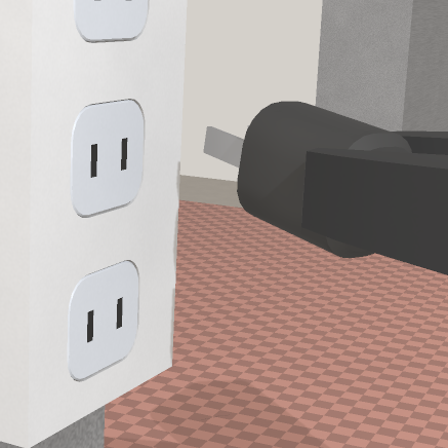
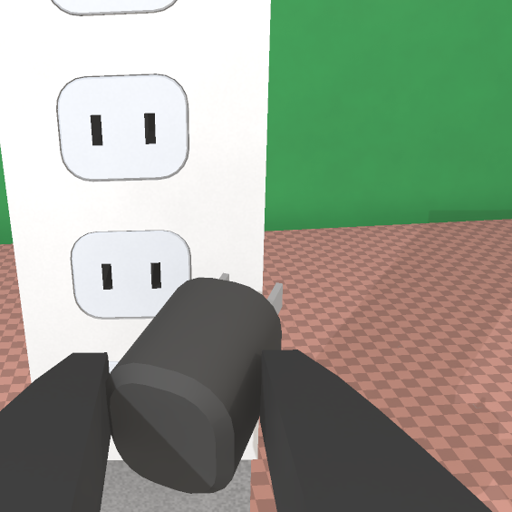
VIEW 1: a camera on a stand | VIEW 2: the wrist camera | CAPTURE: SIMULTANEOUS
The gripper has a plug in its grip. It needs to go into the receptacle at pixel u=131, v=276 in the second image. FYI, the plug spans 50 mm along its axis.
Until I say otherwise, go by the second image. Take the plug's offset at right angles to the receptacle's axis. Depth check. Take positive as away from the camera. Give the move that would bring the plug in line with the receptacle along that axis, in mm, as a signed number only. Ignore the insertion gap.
+2.0

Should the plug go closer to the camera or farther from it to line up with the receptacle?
Farther

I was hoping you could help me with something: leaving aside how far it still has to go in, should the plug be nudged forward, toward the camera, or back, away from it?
back

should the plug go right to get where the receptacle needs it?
no

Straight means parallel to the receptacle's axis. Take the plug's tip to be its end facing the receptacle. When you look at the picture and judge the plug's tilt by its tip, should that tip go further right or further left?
The tip should go further left.

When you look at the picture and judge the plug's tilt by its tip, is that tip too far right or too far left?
The tip is too far right.

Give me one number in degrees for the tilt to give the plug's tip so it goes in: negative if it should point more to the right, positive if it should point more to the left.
+24.2°

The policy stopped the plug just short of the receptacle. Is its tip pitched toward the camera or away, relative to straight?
Its tip is pitched toward the camera.
